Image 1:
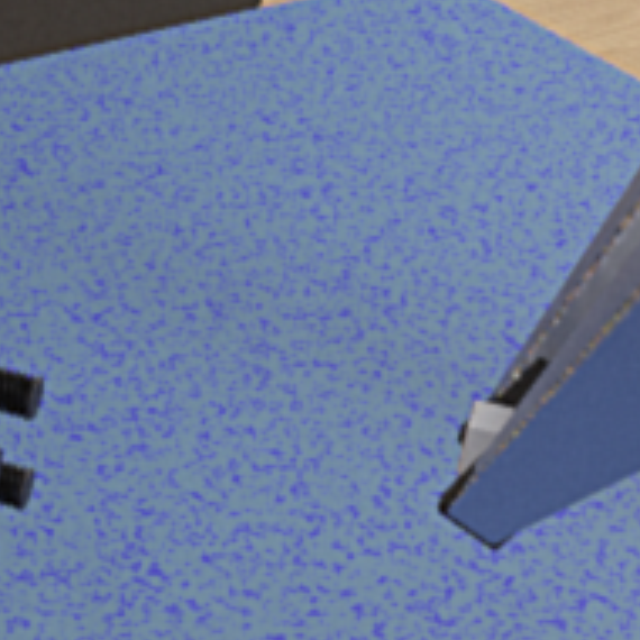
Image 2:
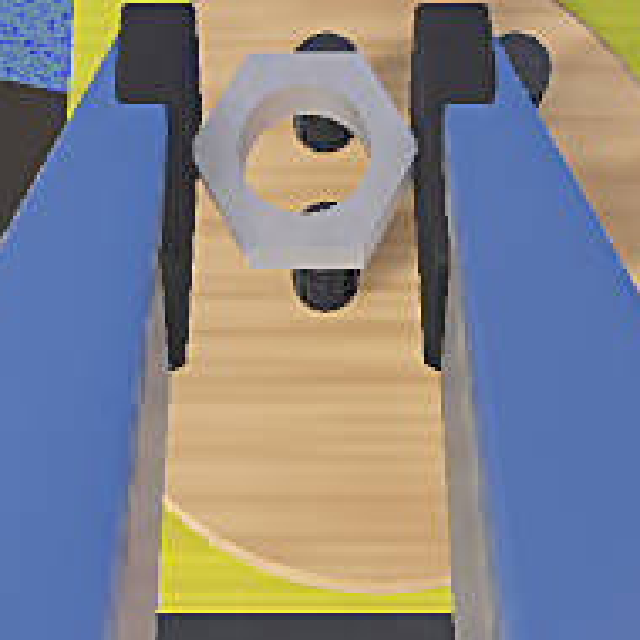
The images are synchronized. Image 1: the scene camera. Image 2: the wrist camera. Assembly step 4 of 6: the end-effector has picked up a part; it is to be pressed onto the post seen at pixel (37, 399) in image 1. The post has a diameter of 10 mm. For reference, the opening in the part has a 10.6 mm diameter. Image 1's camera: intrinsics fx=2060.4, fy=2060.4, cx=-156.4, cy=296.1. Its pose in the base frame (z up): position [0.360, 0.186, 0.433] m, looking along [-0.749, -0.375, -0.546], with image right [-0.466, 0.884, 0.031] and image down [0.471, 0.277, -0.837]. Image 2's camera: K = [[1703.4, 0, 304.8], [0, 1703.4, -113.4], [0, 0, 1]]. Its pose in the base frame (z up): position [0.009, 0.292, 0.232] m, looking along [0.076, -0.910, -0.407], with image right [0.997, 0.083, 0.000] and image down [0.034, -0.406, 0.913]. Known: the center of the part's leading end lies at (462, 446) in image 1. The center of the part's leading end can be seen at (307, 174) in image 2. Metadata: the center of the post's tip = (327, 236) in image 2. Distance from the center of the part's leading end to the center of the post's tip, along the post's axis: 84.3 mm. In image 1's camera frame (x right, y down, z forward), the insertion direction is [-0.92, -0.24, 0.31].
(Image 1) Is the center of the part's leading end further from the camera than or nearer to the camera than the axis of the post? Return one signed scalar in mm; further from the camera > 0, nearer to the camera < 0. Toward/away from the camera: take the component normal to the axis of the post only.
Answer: -6
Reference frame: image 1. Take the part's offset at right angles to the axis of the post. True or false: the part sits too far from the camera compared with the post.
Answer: False
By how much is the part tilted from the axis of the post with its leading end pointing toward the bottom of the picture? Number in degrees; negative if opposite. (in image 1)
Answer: 1
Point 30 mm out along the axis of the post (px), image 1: (177, 436)
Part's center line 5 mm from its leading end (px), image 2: (305, 159)
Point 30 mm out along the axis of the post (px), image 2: (330, 180)
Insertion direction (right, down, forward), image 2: [0.00, 0.41, 0.91]
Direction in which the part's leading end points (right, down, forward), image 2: [0.03, 0.41, 0.91]
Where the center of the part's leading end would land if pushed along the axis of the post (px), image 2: (306, 339)
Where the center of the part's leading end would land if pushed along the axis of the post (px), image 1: (46, 339)
